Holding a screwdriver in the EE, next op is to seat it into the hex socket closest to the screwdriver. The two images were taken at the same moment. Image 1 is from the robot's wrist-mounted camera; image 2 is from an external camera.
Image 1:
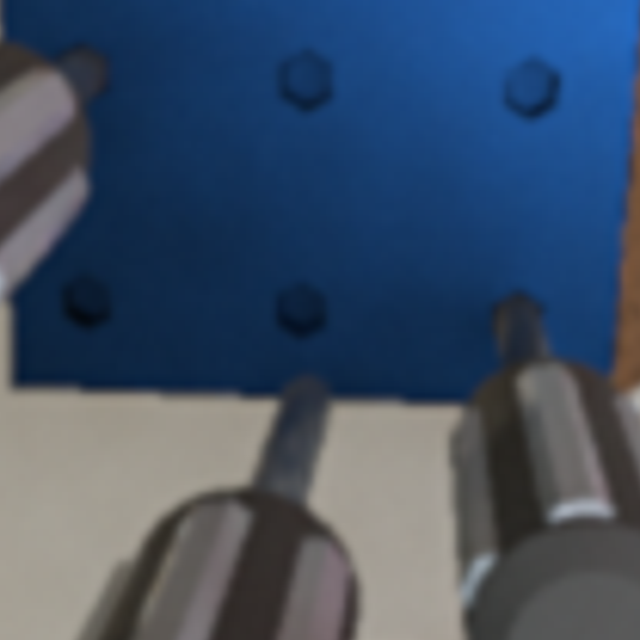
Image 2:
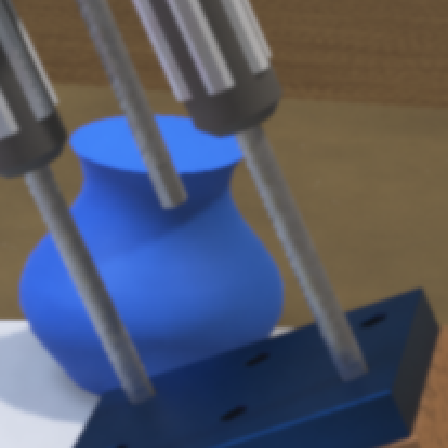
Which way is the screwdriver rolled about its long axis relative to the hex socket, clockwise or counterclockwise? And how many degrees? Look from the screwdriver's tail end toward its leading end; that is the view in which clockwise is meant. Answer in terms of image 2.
Hard to tell from this view: somewhere between 9° clockwise and 22° counterclockwise. I'd look again from closer, or from another side.
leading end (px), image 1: (308, 398)
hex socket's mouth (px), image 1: (301, 311)
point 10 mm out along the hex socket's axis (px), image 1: (297, 328)
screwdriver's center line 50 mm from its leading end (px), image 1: (265, 534)
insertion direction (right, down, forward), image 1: [0.02, -0.40, 0.92]
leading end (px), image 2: (175, 203)
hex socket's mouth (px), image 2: (256, 358)
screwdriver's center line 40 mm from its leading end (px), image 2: (105, 34)
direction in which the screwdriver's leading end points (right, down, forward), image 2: [0.32, 0.89, 0.31]
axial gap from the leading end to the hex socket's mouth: 39.0 mm
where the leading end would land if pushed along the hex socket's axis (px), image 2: (246, 359)
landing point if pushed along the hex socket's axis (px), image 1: (321, 322)
